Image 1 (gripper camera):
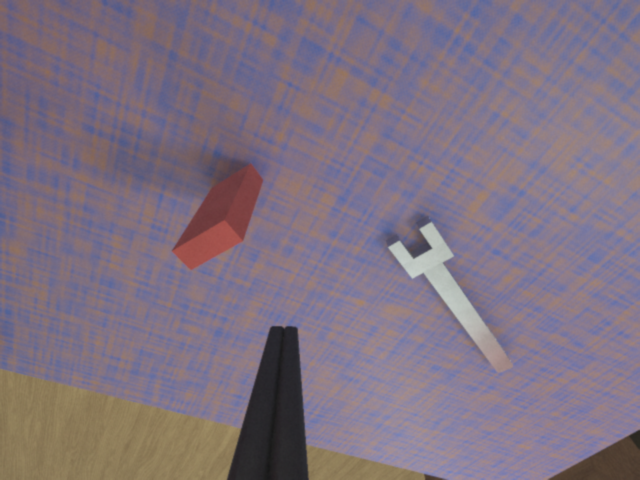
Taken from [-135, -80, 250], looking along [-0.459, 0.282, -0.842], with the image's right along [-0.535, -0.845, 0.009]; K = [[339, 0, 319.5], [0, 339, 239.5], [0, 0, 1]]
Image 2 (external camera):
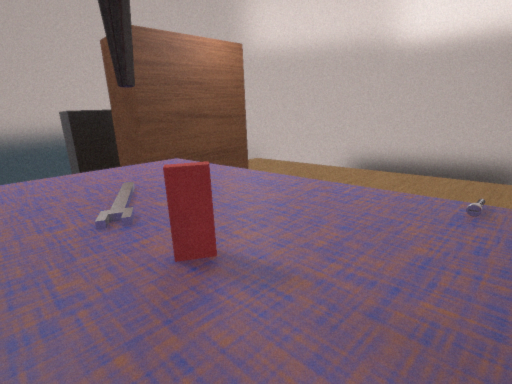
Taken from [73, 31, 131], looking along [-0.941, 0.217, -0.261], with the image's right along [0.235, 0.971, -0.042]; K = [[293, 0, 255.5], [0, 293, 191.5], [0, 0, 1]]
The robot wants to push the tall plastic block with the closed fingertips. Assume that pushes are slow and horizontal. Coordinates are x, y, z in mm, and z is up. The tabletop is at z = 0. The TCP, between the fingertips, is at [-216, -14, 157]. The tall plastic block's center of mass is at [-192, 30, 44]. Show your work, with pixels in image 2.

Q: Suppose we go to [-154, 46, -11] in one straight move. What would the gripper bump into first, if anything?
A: Path of the gripper's tip: [126, 87] to [217, 283]
Height above the table: 157 mm to -11 mm
After 78 mm, a finger hits the tall plastic block at [166, 168].
Answer: The tall plastic block
